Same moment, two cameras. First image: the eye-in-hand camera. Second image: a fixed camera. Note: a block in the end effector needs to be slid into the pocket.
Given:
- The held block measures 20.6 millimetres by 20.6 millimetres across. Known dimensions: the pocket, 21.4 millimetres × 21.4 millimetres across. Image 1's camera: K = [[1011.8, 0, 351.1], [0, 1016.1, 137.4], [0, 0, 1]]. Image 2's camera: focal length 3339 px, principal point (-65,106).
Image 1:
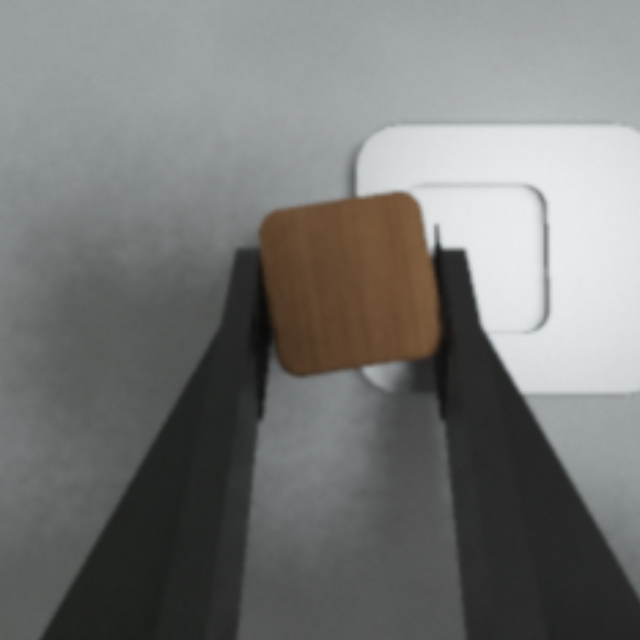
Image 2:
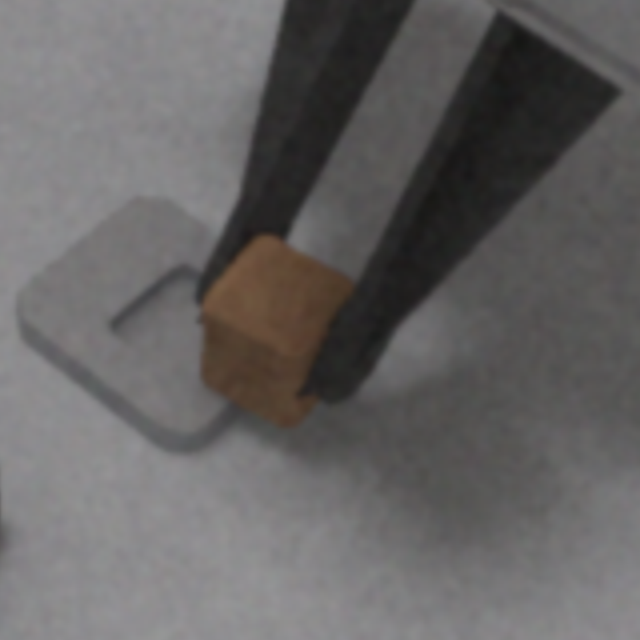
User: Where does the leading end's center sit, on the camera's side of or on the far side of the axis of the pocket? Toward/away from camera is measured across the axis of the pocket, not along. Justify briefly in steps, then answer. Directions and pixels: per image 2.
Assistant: Leading end at (274,370), pocket at (186,324)
Gap along the axis ≈ 0.1 mm
Pushed straight in, it lands at (274,370)
Its miss has a component of 40.7 px towards the camera
Scale that way ≈ 4.53 px/mm
Offset = 40.7 / 4.53 = 9.0 mm
Final answer: camera's side
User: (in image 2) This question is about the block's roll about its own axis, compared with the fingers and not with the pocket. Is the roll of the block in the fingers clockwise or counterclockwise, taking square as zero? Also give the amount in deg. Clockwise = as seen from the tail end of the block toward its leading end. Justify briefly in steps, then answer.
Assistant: Across its leading end, its midline runs from (228,344) to (320,395)
Square in the fingers, that would run from (233,339) to (315,400)
So it's rolled about 9° counterclockwise
Final answer: counterclockwise, 9°
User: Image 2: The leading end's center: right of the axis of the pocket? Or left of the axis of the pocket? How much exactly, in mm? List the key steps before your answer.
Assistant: Leading end at (274,370), pocket at (186,324)
Gap along the axis ≈ 0.1 mm
Pushed straight in, it lands at (274,370)
Its miss has a component of 90.0 px right
Scale that way ≈ 5.64 px/mm
Offset = 90.0 / 5.64 = 16.0 mm
Final answer: right, 16.0 mm
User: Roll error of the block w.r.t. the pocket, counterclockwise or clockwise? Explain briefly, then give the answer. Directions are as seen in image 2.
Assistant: Across its leading end, its midline runs from (228,344) to (320,395)
Matched to the pocket, that would run from (233,339) to (315,400)
So it's rolled about 9° counterclockwise
Final answer: counterclockwise
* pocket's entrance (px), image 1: (475,257)
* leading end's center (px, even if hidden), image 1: (350,281)
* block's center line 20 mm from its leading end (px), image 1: (350,282)
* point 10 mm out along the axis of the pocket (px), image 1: (484,256)
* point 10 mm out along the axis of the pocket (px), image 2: (187,290)
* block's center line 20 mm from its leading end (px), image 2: (278,301)
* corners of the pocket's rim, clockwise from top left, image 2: (101,326), (182,258), (270,323), (189,393)
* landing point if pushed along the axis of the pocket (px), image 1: (350,281)
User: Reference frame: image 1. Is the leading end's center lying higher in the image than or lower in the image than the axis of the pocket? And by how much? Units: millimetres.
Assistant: lower, 3.4 mm
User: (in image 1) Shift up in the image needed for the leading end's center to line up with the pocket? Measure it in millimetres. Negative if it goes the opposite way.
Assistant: 3.4
